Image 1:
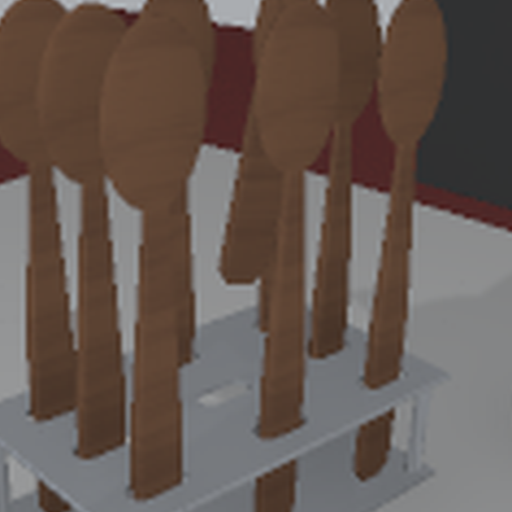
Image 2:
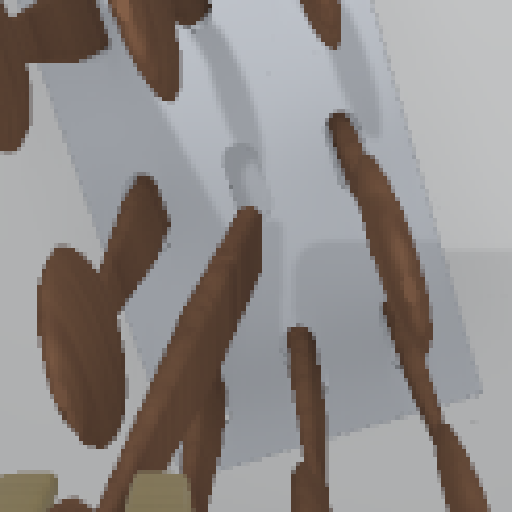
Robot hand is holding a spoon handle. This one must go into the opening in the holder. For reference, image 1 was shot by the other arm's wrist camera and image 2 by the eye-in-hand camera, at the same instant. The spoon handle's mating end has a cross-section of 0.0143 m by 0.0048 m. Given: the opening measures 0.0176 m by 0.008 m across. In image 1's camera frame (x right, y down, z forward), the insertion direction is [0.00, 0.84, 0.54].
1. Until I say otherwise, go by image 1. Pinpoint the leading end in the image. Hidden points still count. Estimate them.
(239, 281)
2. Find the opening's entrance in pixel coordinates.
(224, 391)
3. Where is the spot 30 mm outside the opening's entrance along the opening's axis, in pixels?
(227, 294)
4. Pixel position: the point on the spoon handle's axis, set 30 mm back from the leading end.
(261, 181)
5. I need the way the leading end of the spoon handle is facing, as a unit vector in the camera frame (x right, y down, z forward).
[-0.14, 0.78, 0.61]
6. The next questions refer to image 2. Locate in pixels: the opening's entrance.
(247, 182)
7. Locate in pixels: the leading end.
(252, 235)
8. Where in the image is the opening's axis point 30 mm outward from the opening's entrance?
(245, 210)
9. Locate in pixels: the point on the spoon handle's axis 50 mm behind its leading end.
(200, 341)
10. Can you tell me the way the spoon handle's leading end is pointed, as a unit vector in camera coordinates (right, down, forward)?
[0.14, -0.32, 0.94]
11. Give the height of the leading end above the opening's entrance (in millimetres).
32 mm
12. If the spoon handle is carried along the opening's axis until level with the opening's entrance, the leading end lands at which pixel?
(254, 202)
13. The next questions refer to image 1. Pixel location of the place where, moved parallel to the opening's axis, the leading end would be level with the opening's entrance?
(235, 386)
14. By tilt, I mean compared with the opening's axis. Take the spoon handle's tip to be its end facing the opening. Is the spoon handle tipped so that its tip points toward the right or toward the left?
Its tip points toward the left.
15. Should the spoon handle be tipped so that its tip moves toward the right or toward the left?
Its tip should move toward the right.
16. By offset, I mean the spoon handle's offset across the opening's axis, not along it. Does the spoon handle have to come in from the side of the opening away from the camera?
Yes
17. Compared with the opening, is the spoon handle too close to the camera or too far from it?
Too far
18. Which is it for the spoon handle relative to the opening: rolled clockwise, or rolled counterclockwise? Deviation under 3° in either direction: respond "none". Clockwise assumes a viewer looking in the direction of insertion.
Clockwise
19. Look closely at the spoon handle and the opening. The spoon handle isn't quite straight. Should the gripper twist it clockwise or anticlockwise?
anticlockwise
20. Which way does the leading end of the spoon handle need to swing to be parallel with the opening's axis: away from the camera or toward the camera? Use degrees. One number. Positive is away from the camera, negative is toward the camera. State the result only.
-5
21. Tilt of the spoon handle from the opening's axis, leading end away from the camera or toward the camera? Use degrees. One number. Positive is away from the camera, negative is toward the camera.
5
